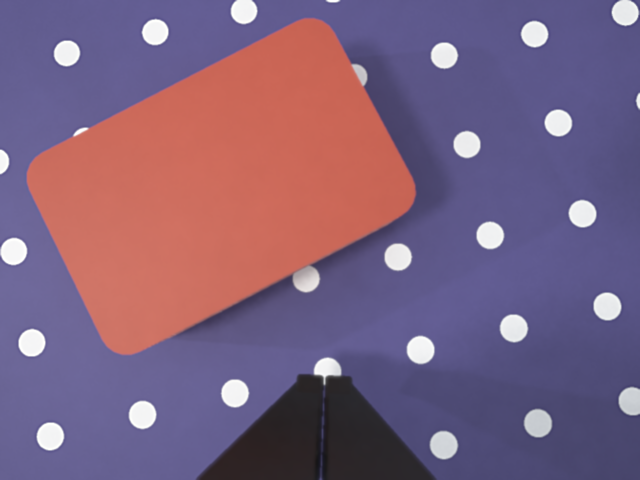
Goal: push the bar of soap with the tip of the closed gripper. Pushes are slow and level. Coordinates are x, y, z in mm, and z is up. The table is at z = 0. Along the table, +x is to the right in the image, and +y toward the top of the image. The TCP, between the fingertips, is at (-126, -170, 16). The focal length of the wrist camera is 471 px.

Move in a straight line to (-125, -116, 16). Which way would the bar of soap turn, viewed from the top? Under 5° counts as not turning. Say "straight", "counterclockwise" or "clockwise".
counterclockwise

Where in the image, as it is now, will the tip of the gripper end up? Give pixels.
(326, 182)

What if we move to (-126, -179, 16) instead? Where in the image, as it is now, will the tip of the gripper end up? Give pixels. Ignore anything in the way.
(324, 421)
